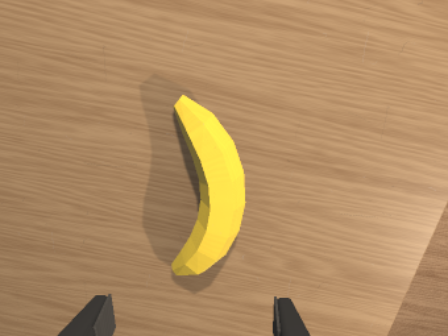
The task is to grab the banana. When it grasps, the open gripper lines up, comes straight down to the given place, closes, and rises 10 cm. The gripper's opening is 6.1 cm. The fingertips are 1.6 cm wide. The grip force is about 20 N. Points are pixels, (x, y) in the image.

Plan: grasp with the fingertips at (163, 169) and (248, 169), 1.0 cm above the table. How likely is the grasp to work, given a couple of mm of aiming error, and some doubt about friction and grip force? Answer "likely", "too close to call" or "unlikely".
likely
